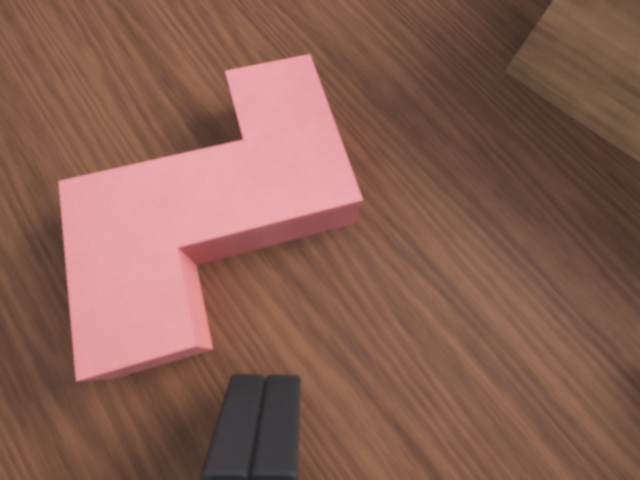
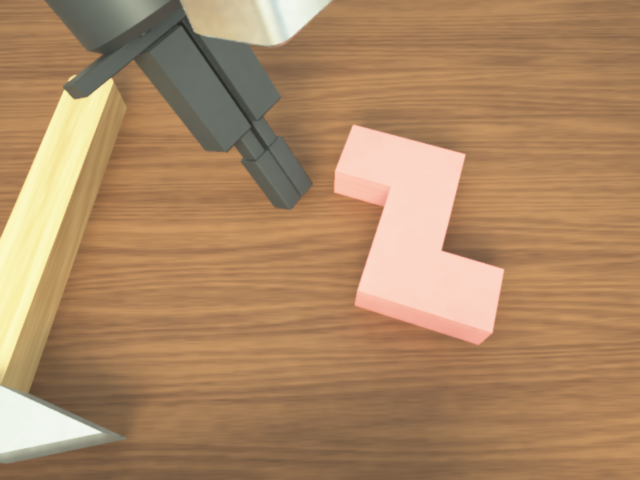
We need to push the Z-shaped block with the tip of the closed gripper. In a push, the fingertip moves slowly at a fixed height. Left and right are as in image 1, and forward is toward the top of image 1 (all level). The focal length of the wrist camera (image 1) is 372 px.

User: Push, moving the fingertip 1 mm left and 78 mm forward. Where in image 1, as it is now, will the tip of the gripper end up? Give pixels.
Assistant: [272, 151]

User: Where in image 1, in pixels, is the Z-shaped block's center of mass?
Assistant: [219, 204]

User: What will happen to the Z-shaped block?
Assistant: It slides, and turns counterclockwise by about 30° (seen from above).
